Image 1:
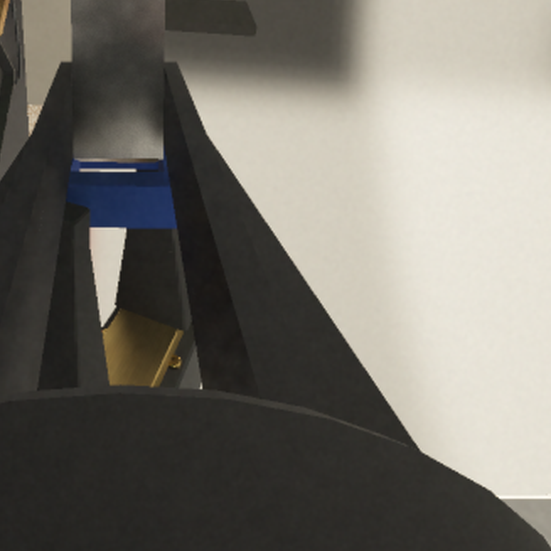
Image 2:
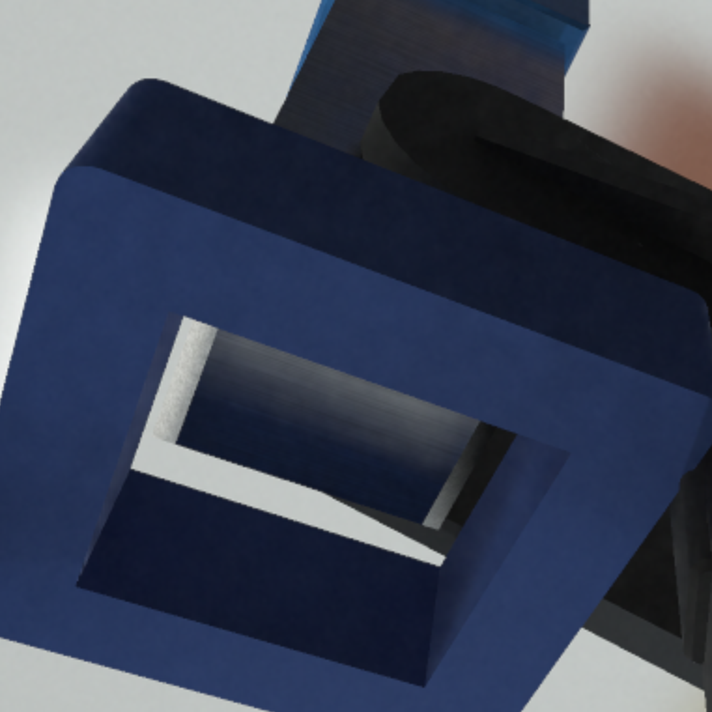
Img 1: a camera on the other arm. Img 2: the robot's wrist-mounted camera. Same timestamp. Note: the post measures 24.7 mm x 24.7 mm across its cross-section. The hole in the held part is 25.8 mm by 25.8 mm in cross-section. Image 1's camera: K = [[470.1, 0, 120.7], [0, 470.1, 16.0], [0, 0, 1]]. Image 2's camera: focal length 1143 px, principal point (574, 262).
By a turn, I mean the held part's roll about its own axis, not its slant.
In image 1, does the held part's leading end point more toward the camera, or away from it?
Toward

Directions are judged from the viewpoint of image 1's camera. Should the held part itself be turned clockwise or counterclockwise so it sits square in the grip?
Clockwise

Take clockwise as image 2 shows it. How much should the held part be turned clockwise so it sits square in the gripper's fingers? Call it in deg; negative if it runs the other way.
-25
